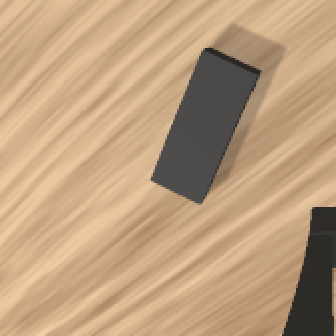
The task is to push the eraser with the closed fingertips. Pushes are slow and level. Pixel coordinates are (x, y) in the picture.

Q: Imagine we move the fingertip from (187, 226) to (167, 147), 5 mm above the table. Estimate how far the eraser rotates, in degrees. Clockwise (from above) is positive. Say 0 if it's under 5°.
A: 17
